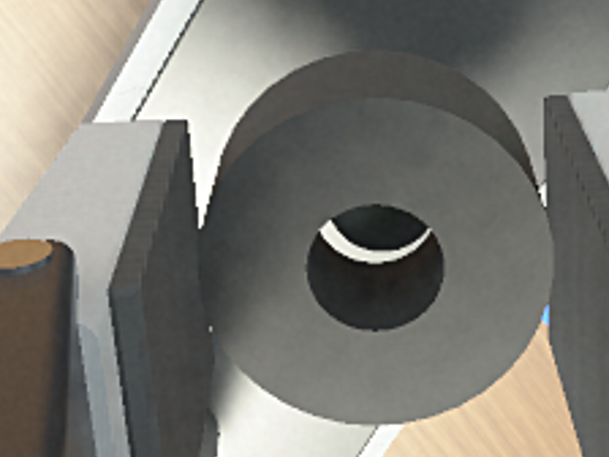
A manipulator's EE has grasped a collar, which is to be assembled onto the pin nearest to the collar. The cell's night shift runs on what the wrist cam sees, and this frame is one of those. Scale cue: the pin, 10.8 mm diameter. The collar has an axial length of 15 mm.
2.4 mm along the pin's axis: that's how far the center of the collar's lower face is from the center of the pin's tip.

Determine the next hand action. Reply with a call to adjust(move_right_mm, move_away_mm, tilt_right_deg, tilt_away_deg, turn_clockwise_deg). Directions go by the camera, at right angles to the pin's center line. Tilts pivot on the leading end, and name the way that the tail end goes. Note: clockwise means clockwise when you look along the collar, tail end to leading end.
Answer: adjust(0.8, 0.6, 1, 0, 0)
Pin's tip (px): [382, 200]
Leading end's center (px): [375, 204]
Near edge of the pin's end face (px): [378, 148]
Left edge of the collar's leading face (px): [215, 215]
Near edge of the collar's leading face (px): [363, 49]
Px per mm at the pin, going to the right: 10.3
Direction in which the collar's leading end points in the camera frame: [-0.02, -0.35, 0.94]
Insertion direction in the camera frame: [-0.04, -0.35, 0.94]
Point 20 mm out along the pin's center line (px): [389, 286]
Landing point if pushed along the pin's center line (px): [374, 195]
